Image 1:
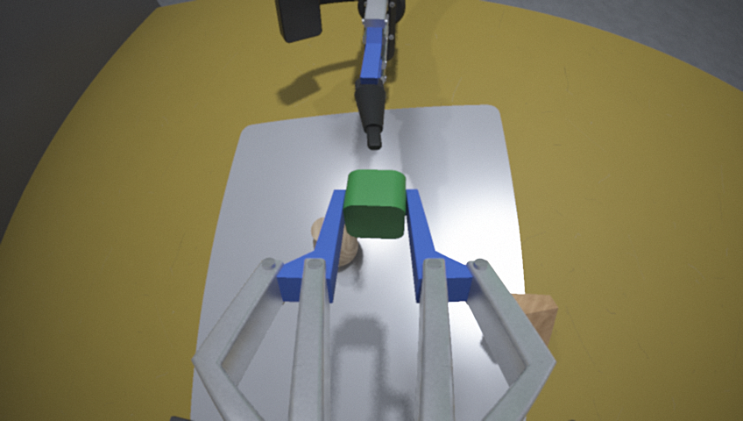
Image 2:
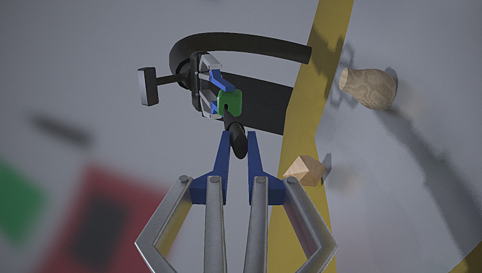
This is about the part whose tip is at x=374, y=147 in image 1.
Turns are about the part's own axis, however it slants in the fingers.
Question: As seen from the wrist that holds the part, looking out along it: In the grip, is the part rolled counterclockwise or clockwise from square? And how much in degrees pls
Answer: Counterclockwise, 1 degree
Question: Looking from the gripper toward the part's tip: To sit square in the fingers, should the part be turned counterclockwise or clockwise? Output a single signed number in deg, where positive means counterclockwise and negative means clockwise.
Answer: -1
